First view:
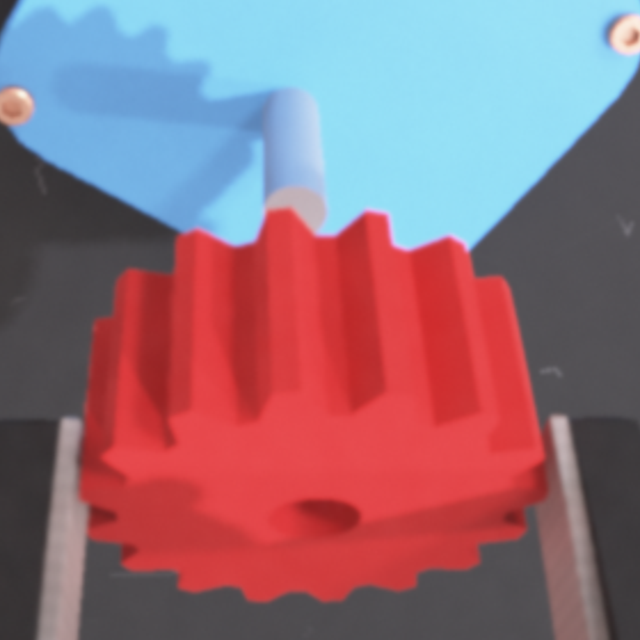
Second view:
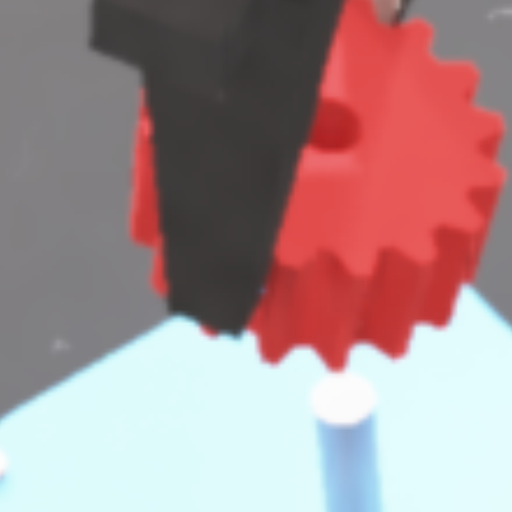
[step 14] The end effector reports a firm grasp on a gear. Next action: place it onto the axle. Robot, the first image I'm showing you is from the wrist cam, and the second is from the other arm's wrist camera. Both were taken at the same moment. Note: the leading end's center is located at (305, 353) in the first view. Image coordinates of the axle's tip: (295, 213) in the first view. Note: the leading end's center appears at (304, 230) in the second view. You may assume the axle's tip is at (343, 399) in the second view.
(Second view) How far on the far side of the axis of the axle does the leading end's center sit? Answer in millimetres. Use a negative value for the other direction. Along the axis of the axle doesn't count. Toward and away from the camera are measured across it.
1.2
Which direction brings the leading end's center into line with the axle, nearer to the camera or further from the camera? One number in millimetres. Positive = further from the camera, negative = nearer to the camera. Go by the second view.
-1.2
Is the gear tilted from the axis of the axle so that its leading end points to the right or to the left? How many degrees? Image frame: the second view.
left, 12°
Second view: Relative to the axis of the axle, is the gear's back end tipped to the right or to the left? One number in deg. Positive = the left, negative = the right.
-12
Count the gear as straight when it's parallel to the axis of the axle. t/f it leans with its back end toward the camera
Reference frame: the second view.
true
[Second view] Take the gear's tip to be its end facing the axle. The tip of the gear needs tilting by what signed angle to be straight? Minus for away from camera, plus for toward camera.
+4°
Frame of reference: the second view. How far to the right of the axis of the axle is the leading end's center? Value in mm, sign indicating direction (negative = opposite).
-2.1
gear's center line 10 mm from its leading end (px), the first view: (312, 465)
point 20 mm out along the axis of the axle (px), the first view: (301, 347)
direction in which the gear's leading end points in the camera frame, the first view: [-0.01, -0.81, 0.59]
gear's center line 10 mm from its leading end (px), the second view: (320, 158)
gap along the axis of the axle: 23.4 mm
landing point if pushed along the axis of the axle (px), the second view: (322, 392)
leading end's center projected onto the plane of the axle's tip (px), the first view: (297, 193)
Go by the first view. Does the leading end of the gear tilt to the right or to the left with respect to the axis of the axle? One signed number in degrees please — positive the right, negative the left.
-1
